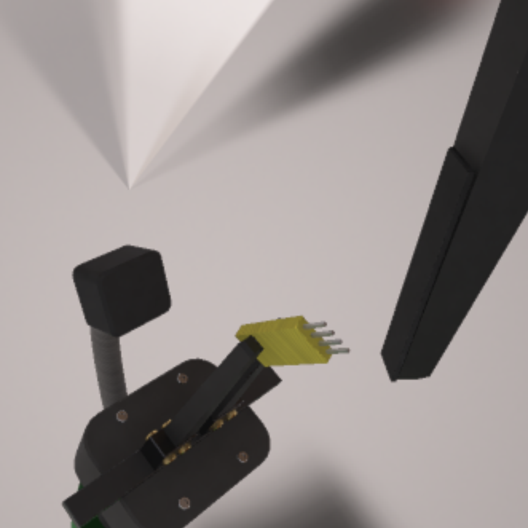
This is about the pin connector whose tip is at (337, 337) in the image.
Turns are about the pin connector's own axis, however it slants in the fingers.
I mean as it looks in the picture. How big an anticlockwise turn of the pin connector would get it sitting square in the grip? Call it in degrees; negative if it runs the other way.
-24.5
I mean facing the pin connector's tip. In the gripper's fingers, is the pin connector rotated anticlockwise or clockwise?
anticlockwise
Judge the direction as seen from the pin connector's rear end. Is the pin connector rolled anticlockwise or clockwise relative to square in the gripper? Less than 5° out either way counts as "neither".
clockwise
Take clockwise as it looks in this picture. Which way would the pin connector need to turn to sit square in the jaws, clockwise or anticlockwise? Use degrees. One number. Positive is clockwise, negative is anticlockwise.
24.5
